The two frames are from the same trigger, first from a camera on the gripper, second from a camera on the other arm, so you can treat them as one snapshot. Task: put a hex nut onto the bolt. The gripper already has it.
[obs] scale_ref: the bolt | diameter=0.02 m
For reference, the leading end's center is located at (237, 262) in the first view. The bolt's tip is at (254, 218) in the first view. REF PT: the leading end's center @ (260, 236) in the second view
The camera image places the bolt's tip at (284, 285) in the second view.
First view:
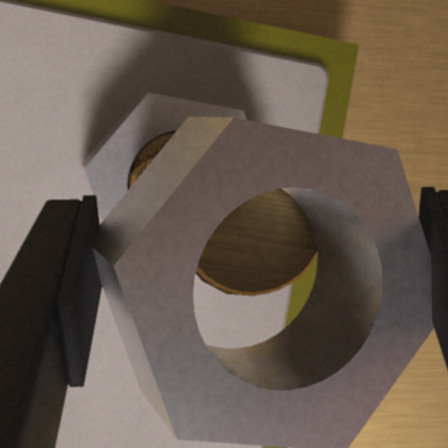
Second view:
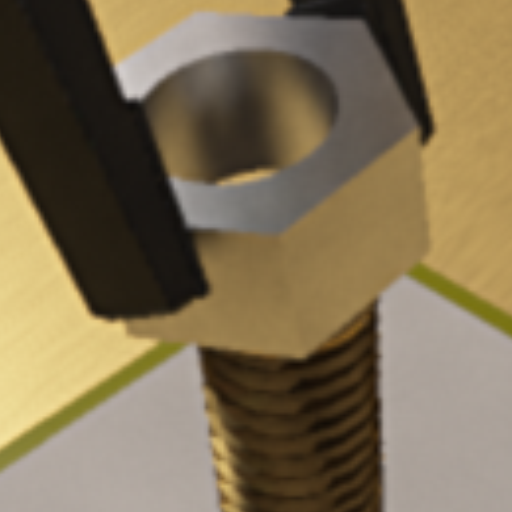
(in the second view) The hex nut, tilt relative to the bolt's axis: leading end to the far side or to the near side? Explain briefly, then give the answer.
If it were straight, the hex nut would be seen about 51° from end-on
It's seen about 47° from end-on
Its back end leans 51 - 47 = 4° to the near side, so its leading end points to the far side
Final answer: far side
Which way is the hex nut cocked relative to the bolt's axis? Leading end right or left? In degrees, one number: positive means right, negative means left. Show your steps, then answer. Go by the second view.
Leading end at (260, 236)
10 mm back along its center line: (245, 166)
If it were straight, that would be at (253, 160)
The difference has a component of 7.9 px left
At about 9.84 px/mm, that's 7.9 / 9.84 = 0.8 mm
Its back end leans asin(0.8 / 10) = 5° that way, so its leading end points right
Final answer: 5
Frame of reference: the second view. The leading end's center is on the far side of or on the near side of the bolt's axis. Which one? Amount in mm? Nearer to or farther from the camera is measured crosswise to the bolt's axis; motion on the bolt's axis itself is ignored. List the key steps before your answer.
The second view: leading end at (260, 236), bolt at (284, 285)
The first view: leading end at (237, 262), bolt at (254, 218)
Let g be the gap along the axis, d the offset away from the second view's camera, and s the offset to the right in the second view
s ≈ -2.1 mm
In the second view it looks 5.3 mm out along the axis: 0.76 g + 0.65 d + 0.01 s = 5.3
In the first view it looks 5.6 mm across the axis (down is positive): 0.91 d - 0.42 s = 5.6
Solving: g = 2.6 mm, d = 5.2 mm
Final answer: 5.2 mm to the far side
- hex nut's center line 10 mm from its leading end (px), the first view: (267, 277)
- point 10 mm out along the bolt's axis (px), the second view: (277, 209)
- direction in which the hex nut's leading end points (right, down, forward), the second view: [0.14, 0.73, 0.67]
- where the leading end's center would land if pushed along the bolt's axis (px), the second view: (261, 255)
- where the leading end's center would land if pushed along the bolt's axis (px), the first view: (233, 259)
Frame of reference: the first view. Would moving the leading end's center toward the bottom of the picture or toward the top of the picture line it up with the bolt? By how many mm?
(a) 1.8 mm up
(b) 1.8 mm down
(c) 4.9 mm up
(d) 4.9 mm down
c
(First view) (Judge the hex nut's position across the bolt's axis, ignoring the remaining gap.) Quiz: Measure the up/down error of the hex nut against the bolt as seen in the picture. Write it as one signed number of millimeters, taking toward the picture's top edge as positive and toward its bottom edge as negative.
-4.9 mm
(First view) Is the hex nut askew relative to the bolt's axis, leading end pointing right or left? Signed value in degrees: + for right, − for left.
-7
